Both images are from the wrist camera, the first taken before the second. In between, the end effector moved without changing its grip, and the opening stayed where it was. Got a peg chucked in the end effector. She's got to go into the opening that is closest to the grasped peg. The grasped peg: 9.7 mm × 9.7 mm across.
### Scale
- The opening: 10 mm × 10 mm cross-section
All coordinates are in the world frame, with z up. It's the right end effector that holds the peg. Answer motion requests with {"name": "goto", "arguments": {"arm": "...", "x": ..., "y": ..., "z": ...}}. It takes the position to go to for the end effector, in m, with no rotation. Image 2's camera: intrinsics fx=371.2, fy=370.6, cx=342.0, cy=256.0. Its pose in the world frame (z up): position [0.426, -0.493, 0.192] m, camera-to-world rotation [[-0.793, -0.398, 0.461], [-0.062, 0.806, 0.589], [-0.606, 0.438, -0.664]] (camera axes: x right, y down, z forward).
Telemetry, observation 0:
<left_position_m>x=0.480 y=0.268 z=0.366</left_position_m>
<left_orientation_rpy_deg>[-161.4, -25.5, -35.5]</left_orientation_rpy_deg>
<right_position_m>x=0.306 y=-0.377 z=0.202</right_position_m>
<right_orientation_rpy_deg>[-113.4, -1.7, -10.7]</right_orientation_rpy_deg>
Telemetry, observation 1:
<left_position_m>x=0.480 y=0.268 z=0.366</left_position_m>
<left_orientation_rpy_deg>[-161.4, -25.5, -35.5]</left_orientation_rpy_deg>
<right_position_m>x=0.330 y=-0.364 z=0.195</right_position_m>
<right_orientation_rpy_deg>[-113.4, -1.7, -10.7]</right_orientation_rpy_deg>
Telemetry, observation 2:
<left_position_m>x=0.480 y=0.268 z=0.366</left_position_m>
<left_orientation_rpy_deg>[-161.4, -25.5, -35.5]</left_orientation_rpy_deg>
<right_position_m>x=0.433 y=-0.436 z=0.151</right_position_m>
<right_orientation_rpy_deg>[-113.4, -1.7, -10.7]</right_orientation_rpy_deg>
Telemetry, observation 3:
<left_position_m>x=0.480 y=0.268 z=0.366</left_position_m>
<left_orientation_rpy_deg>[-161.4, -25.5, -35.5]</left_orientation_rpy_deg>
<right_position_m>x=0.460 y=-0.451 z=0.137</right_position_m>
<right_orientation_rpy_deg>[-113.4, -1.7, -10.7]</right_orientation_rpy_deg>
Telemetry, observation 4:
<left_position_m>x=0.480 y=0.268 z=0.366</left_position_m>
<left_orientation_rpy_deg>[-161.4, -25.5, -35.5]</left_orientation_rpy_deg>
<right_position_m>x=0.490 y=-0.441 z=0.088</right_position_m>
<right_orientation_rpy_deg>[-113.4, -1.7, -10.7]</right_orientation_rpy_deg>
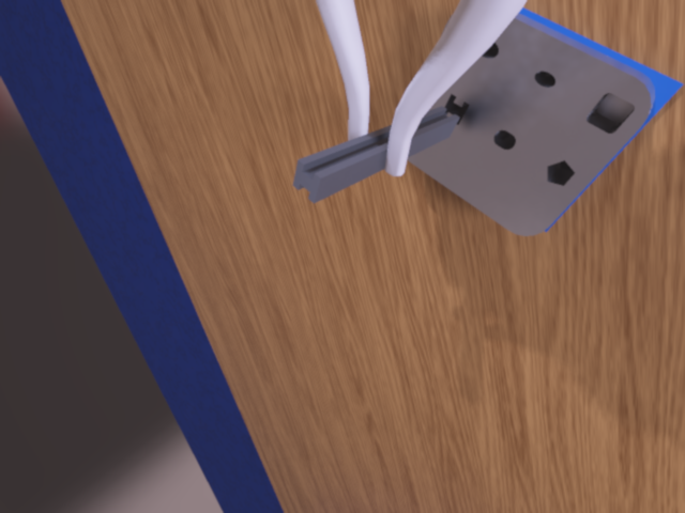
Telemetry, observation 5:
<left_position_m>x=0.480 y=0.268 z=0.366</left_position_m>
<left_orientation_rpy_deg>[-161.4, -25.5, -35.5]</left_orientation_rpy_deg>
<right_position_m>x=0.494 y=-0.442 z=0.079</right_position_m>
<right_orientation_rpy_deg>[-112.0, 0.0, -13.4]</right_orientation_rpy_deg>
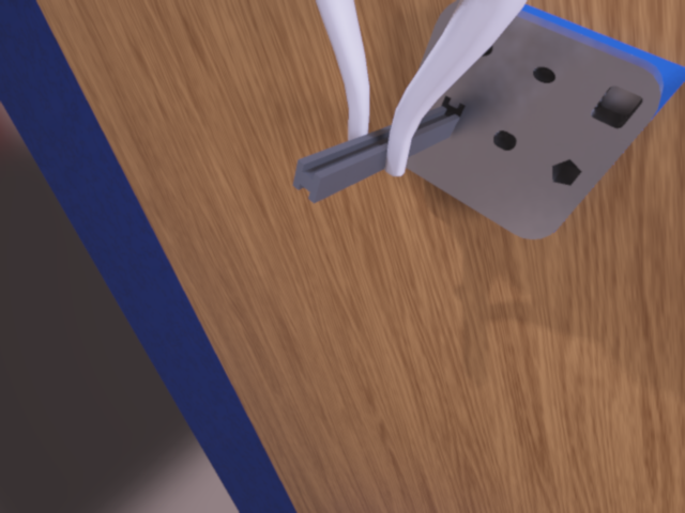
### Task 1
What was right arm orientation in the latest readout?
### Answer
[-112.0, 0.0, -13.4]
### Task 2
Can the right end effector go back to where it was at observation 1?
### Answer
{"name": "goto", "arguments": {"arm": "right", "x": 0.330, "y": -0.364, "z": 0.195}}
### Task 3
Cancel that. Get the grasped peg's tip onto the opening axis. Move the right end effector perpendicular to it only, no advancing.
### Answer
{"name": "goto", "arguments": {"arm": "right", "x": 0.493, "y": -0.446, "z": 0.079}}
